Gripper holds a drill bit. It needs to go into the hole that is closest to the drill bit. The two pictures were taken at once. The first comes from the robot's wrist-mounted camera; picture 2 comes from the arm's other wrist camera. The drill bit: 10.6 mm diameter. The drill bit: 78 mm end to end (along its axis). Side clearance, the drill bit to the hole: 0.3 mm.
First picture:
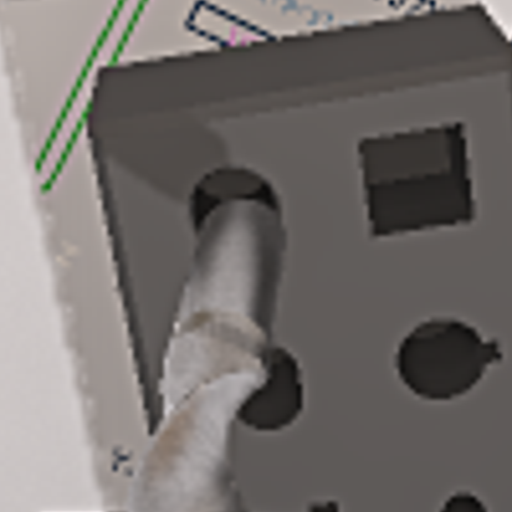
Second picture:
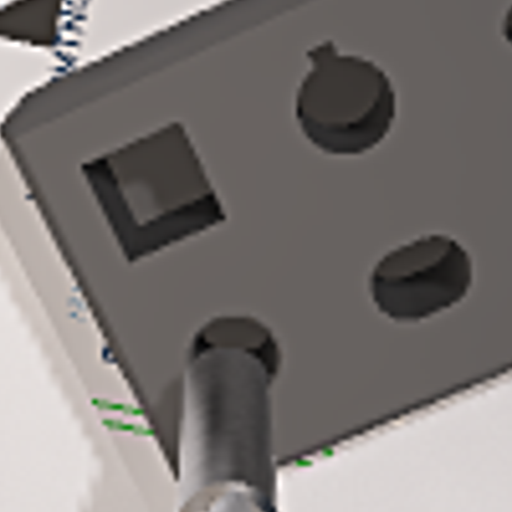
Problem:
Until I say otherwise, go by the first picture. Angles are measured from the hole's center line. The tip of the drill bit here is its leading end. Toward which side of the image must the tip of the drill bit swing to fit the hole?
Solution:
Left
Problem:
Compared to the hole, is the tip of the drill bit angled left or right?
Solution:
Right.
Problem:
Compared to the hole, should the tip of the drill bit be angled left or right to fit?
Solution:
Left.
